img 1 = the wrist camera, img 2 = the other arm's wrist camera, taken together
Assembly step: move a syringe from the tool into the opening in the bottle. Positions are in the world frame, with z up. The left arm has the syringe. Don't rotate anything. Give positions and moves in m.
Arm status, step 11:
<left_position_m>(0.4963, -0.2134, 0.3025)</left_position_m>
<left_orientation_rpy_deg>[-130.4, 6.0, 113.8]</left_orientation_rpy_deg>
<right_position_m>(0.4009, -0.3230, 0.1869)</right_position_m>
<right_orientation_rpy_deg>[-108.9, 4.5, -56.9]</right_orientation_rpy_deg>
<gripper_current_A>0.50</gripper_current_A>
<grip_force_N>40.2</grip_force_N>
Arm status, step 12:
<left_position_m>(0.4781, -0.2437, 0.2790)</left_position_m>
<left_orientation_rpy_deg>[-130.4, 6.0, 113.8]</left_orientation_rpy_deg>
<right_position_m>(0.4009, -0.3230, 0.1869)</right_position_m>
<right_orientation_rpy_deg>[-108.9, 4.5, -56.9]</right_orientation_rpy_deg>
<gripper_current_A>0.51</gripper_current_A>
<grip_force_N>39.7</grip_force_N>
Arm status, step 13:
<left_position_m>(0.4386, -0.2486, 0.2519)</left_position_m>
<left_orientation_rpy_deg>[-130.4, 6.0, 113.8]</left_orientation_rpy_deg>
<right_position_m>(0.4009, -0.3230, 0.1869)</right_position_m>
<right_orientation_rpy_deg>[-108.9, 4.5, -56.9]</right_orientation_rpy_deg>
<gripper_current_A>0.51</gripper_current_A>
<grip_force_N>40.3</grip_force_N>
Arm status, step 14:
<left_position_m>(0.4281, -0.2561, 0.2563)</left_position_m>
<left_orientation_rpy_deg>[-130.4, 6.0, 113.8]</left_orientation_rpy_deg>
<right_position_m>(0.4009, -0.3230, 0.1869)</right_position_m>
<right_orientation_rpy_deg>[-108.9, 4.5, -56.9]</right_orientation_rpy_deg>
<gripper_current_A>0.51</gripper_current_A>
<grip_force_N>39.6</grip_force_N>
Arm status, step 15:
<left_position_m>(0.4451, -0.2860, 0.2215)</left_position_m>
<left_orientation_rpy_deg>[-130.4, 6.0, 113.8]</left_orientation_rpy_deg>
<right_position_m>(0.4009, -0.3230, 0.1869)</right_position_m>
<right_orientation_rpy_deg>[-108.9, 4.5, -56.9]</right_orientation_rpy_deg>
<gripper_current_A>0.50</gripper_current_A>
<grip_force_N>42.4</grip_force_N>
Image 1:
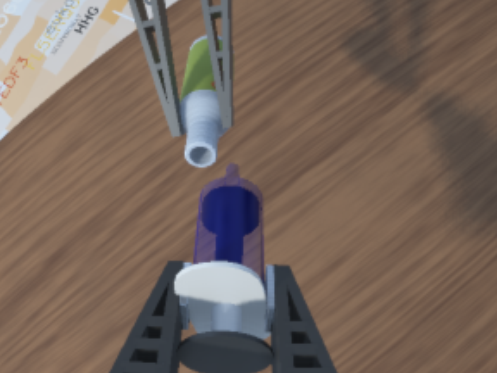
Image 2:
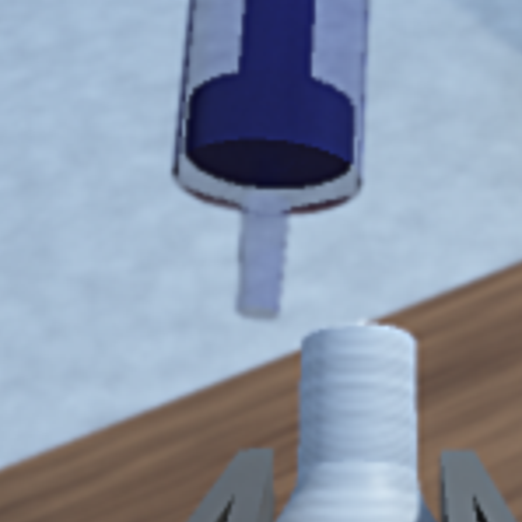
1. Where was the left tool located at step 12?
(0.4781, -0.2437, 0.2790)
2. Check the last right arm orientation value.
[-108.9, 4.5, -56.9]
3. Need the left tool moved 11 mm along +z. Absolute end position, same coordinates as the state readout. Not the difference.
(0.4451, -0.2860, 0.2325)
